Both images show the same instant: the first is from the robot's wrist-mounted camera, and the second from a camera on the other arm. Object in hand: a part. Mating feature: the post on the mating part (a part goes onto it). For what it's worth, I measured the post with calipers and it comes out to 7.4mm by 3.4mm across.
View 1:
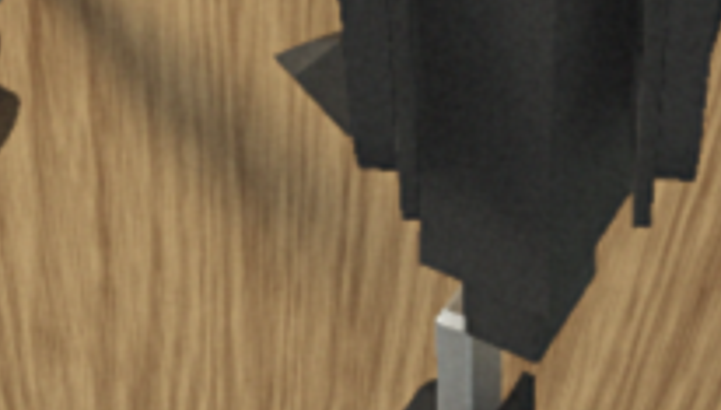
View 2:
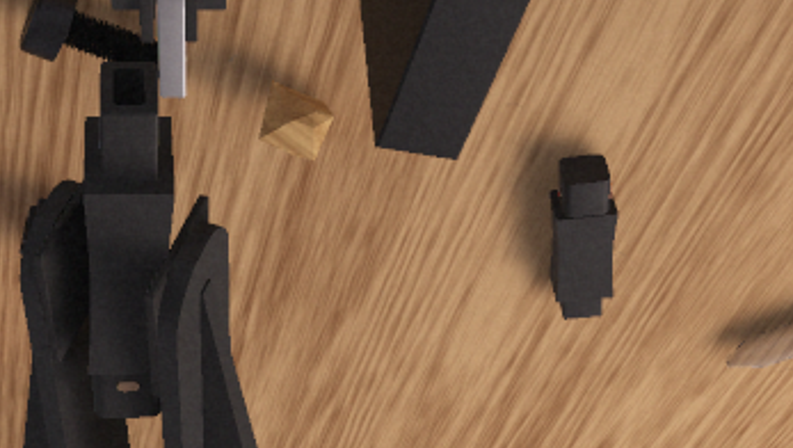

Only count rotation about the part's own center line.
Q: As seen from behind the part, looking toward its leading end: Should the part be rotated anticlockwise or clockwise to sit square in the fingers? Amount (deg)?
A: 26 degrees anticlockwise

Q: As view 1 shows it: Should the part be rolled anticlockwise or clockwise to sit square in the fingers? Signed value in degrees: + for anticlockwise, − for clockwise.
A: 26

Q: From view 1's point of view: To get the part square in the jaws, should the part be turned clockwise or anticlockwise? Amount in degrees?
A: 26 degrees anticlockwise

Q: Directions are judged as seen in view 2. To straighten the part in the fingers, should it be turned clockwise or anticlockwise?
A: clockwise
